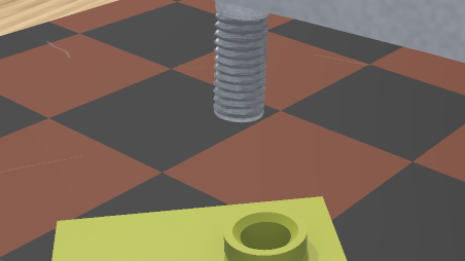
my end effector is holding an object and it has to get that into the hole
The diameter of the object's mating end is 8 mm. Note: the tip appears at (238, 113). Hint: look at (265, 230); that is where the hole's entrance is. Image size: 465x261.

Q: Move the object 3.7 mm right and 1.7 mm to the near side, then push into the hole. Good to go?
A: Not yet. Tilt the object's tail end 4° left and 4° to the near side, pivoting on its tip. Then make that move, and slide it straight in.
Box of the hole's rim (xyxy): [239, 215, 291, 245]
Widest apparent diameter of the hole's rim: 51 px
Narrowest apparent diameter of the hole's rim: 29 px
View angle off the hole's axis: 55°
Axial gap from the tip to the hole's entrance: 21.3 mm
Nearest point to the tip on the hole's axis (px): (262, 117)
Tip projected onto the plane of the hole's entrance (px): (243, 225)
